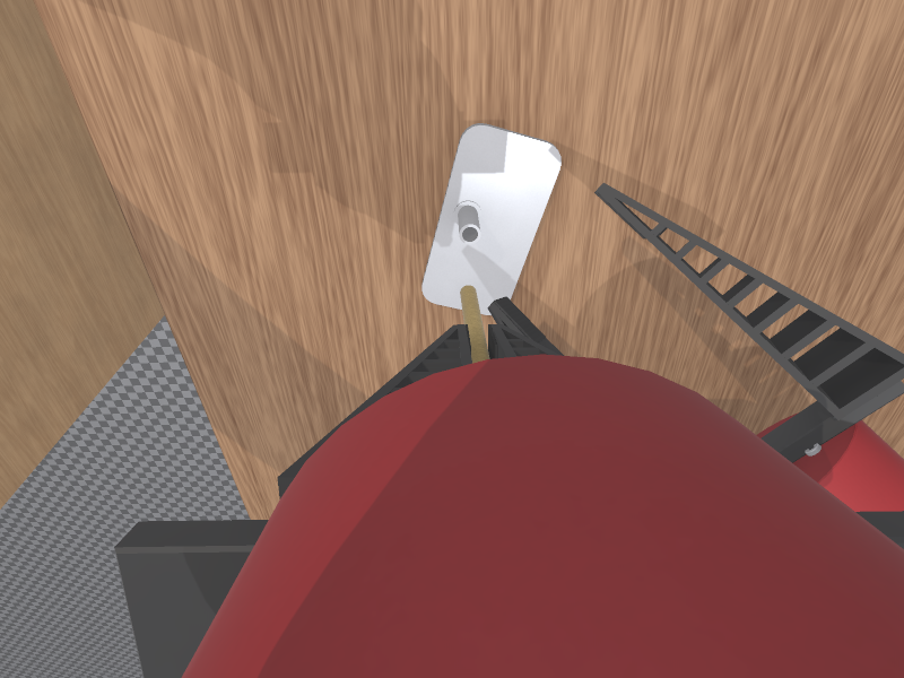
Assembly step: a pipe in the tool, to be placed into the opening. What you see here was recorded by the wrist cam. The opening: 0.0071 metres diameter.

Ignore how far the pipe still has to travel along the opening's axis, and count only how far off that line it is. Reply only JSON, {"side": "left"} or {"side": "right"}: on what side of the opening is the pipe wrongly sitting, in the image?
{"side": "left"}

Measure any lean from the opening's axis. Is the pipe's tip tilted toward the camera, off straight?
No.

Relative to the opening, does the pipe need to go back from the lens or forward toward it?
Forward toward the lens, 12.8 mm.

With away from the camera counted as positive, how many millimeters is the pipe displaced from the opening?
12.8 mm

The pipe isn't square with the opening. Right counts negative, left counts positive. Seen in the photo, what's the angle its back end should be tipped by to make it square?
1.9°

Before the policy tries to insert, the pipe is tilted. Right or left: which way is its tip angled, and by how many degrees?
Left, 1.9 degrees

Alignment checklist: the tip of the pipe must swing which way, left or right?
right
